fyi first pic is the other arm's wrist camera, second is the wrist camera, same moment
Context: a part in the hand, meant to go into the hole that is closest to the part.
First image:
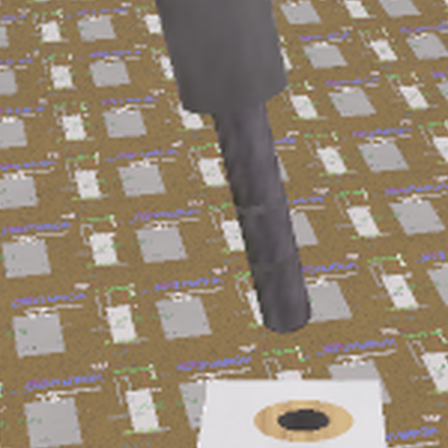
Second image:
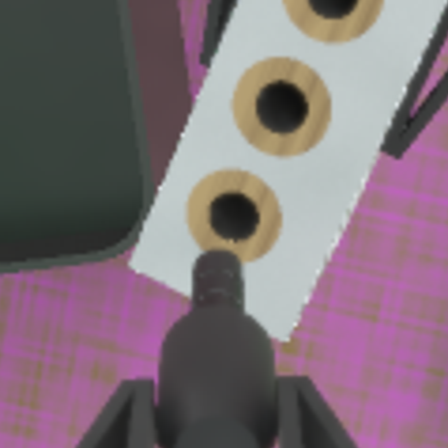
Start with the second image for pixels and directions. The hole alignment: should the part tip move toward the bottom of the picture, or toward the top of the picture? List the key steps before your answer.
Leading end at (218, 269), hole at (233, 216)
Gap along the axis ≈ 12.0 mm
Pushed straight in, it lands at (238, 239)
Its miss has a component of 22.2 px toward the bottom of the picture
Scale that way ≈ 7.38 px/mm
Offset = 22.2 / 7.38 = 3.0 mm
Final answer: Up
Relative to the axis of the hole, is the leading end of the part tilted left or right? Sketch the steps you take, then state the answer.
Leading end at (218, 269)
50 mm back along its center line: (216, 435)
If it were straight, that would be at (104, 436)
The difference has a component of 109.4 px right
At about 9.86 px/mm, that's 109.4 / 9.86 = 11.1 mm
Its back end leans asin(11.1 / 50) = 13° that way, so its leading end points left
Final answer: Left
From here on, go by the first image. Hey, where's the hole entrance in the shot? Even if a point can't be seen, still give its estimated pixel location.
(303, 420)
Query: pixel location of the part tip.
(289, 325)
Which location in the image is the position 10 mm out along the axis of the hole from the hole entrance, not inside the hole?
(303, 347)
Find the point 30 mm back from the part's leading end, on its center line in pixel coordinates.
(234, 93)
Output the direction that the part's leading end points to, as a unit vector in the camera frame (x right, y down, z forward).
[0.20, 0.81, 0.55]
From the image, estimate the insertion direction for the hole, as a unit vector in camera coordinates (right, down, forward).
[0.00, 0.88, 0.48]
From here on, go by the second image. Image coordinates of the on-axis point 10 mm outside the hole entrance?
(216, 241)
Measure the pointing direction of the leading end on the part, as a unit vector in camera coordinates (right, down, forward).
[-0.02, -0.37, 0.93]
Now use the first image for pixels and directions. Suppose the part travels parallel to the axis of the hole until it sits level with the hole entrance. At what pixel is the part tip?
(290, 412)
